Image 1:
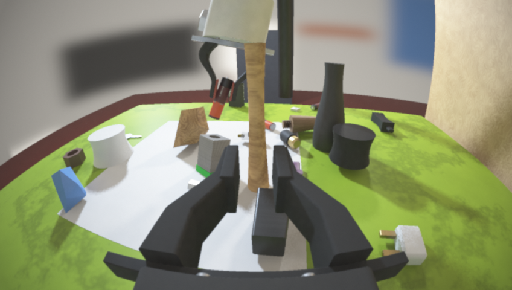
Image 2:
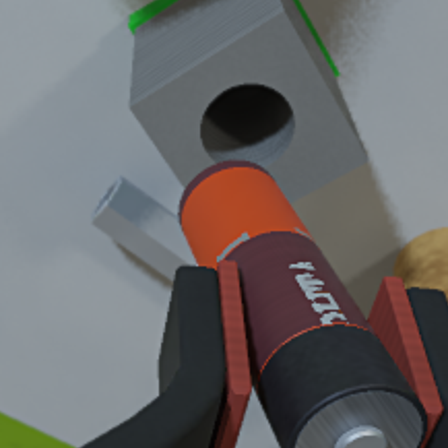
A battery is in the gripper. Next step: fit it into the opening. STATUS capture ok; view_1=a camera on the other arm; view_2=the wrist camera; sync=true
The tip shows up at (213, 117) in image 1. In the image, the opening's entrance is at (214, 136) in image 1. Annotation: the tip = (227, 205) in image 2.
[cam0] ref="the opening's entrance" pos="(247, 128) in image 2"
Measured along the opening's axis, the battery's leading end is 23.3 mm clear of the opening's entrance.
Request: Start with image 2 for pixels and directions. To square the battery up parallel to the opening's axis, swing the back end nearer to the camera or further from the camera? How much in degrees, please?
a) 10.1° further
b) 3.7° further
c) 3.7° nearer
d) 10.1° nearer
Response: c
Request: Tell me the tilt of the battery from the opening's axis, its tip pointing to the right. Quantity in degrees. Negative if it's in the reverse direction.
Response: -11.4
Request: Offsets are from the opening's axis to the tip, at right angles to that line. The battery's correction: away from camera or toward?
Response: Toward the camera.
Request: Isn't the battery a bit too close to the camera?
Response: No
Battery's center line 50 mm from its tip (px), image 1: (228, 78)
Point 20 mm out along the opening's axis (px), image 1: (216, 120)
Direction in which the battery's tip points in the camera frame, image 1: [-0.36, 0.91, 0.20]
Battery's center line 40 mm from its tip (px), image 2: (324, 381)
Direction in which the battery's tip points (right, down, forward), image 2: [-0.11, -0.59, 0.80]
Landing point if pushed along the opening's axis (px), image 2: (219, 138)
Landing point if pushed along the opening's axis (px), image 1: (211, 136)
